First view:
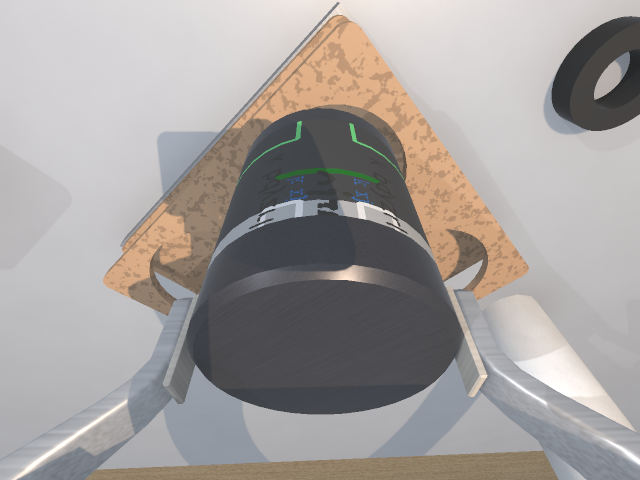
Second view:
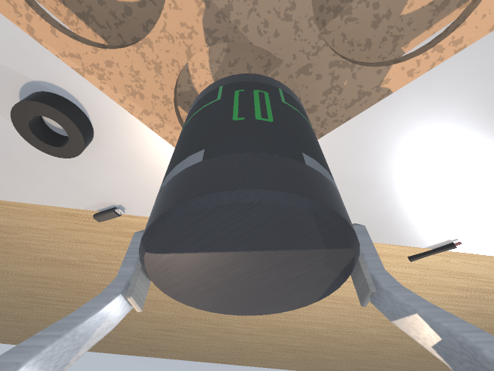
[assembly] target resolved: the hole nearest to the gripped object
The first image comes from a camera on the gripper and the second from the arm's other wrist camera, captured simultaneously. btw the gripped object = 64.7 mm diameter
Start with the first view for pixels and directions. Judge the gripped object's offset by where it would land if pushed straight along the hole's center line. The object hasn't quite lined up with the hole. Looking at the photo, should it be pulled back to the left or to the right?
It should be pulled back to the right.
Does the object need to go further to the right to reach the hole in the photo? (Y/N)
Y
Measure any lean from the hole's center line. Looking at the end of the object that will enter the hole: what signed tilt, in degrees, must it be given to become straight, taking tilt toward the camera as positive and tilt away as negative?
-2.3°
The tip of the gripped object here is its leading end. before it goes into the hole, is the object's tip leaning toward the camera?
yes
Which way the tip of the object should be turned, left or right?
It should be turned to the left.
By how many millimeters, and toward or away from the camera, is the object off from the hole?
7.5 mm toward the camera.
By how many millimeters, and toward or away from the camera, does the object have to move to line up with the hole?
7.5 mm away from the camera.
